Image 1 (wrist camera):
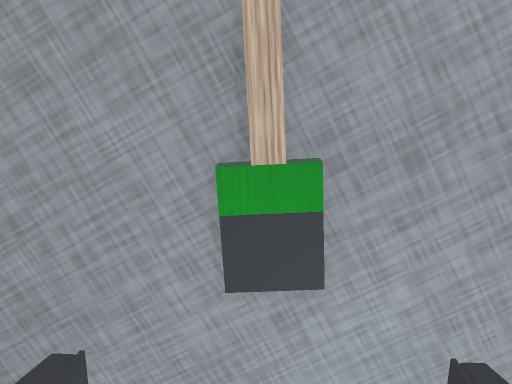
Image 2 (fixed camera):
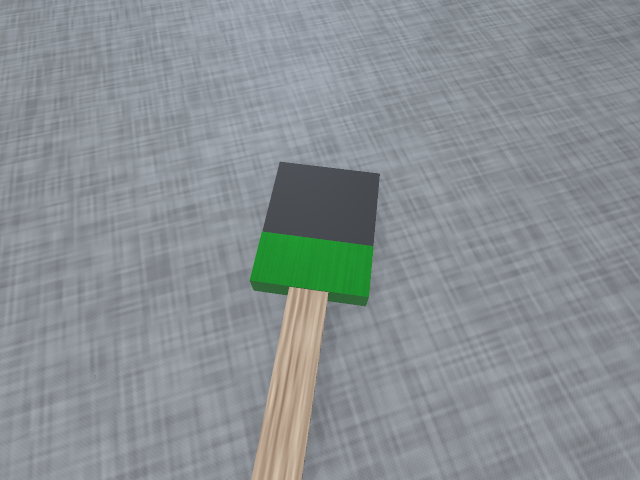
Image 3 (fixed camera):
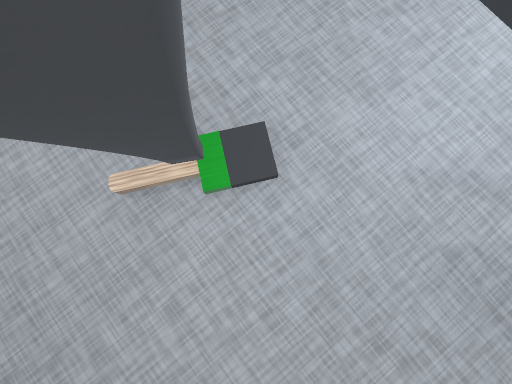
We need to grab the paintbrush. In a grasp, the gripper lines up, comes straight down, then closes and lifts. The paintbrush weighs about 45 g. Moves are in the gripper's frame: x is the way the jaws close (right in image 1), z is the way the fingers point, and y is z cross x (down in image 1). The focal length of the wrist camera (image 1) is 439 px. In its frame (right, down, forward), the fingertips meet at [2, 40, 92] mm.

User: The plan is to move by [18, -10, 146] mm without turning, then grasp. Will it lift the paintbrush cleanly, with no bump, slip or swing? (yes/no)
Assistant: no

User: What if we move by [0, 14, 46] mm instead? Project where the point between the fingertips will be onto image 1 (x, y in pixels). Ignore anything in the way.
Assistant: [266, 324]

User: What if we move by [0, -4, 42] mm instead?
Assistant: [266, 276]

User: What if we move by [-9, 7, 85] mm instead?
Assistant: [244, 255]
